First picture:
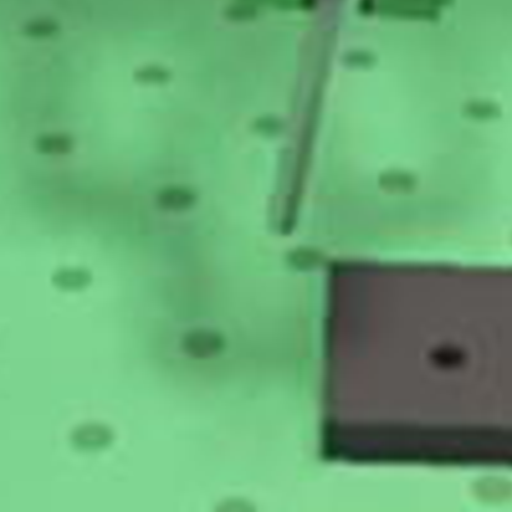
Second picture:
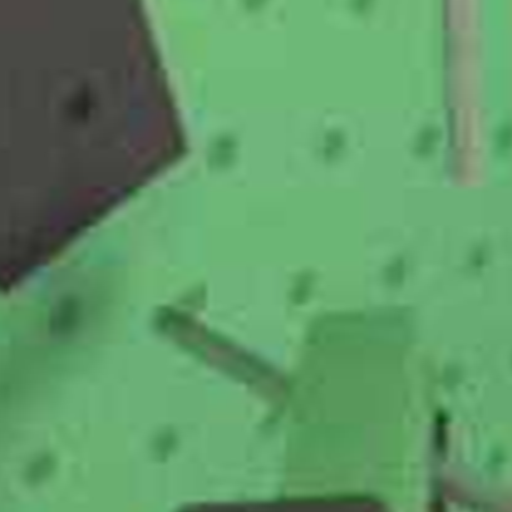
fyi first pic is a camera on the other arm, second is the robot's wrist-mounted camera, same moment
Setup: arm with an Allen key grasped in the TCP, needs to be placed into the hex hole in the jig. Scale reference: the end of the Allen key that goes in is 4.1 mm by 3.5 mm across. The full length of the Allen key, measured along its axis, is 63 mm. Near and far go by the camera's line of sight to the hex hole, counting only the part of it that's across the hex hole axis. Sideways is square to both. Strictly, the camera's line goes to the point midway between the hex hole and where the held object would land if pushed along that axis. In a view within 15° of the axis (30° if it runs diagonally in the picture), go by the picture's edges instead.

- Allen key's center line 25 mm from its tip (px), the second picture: [304, 401]

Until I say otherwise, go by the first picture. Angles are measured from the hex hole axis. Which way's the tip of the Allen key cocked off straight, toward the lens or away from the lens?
Toward

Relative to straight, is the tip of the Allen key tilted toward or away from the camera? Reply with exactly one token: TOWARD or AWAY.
TOWARD
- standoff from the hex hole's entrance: 13 mm
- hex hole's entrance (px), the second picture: [82, 108]

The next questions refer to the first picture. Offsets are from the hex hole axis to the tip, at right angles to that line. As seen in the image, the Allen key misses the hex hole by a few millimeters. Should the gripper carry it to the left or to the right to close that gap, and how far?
To the right, 20 mm

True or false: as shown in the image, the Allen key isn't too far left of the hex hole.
False
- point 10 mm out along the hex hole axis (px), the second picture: [140, 137]

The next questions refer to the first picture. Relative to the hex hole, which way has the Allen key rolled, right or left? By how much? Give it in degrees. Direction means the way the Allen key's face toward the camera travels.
Unclear from this view: probably between 23° left and 11° right. I'd look again from closer, or from another side.
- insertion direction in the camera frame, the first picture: [0.02, 0.76, 0.65]
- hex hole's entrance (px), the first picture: [447, 356]

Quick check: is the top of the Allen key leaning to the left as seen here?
No.

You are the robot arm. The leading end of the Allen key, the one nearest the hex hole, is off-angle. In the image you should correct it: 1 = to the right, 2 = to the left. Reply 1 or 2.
1
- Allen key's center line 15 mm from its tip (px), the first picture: [303, 116]
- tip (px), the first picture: [279, 228]
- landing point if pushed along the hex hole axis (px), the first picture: [278, 313]
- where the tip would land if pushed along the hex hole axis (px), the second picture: [90, 275]

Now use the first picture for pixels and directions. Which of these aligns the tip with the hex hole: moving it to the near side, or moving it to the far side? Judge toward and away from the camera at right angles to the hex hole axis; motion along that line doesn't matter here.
near side

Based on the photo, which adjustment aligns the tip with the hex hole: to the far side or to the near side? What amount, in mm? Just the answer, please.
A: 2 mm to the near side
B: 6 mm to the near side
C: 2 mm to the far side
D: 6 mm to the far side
B
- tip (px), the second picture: [164, 319]

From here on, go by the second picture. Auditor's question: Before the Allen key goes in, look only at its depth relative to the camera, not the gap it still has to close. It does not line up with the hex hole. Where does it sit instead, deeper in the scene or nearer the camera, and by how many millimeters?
Deeper in the scene, 14 mm

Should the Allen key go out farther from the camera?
No
